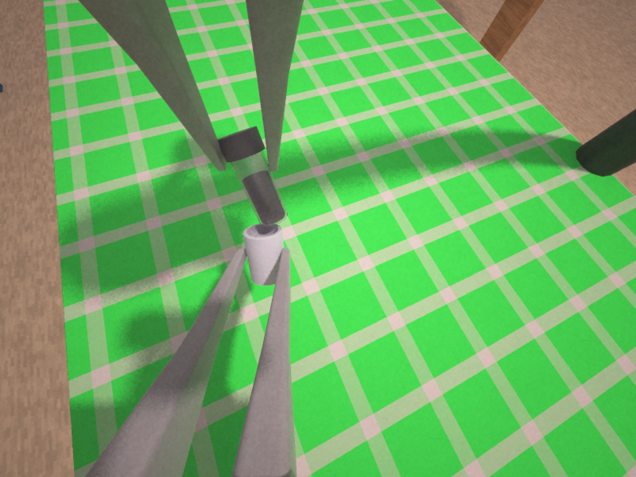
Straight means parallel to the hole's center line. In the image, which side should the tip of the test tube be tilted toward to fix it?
Left

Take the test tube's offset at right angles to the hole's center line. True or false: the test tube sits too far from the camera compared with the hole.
True

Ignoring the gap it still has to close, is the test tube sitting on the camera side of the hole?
No

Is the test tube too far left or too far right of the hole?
right
